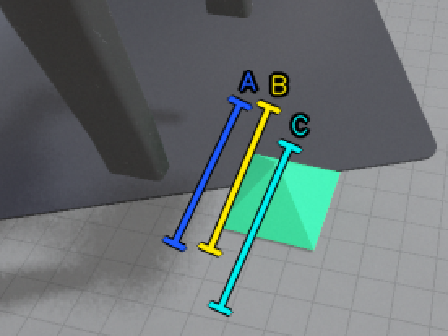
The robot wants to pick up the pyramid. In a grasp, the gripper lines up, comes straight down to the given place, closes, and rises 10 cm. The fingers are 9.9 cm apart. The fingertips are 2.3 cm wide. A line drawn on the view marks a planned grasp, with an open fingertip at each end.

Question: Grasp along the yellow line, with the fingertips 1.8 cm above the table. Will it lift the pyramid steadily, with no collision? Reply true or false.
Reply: false
